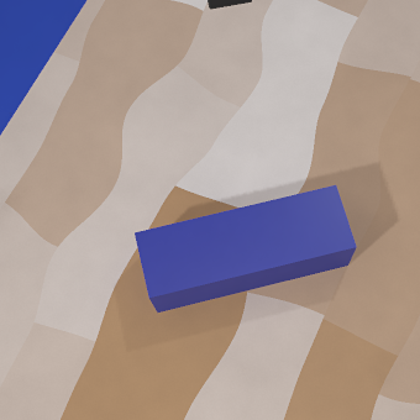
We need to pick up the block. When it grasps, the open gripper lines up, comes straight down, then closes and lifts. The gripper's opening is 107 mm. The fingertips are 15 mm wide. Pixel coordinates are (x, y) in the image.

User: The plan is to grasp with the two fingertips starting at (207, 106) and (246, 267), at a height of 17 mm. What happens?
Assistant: A finger hits the block on the way in.
